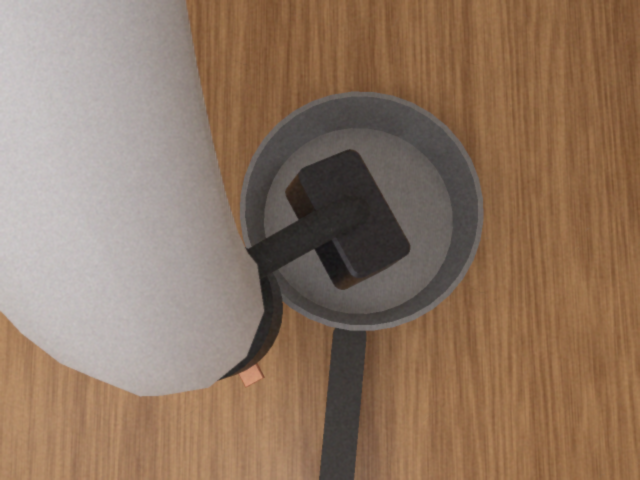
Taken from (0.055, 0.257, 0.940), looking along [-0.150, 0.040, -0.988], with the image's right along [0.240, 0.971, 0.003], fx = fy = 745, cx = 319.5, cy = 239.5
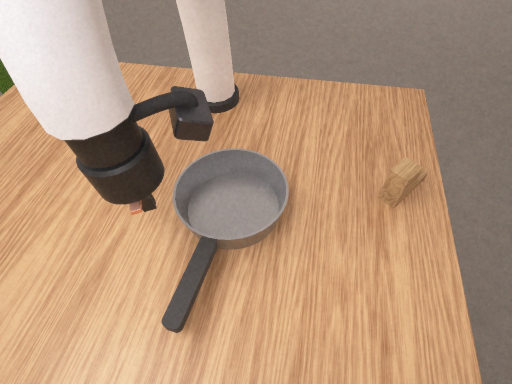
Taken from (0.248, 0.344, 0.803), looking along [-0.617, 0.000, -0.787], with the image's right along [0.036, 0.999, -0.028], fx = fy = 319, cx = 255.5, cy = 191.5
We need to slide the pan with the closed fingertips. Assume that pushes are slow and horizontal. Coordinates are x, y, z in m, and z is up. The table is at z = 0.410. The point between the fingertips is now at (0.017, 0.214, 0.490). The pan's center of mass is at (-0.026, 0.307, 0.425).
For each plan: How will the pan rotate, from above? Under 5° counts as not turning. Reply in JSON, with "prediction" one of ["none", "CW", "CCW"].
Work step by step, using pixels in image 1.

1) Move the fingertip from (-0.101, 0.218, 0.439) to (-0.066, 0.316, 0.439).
Center of mass: (358, 226)
Path: (209, 149) to (358, 164)
Looking along the push, its line passes 0.041 m left of the center of mass.
Pushing on the left turns it clockwise.
Answer: {"prediction": "CW"}
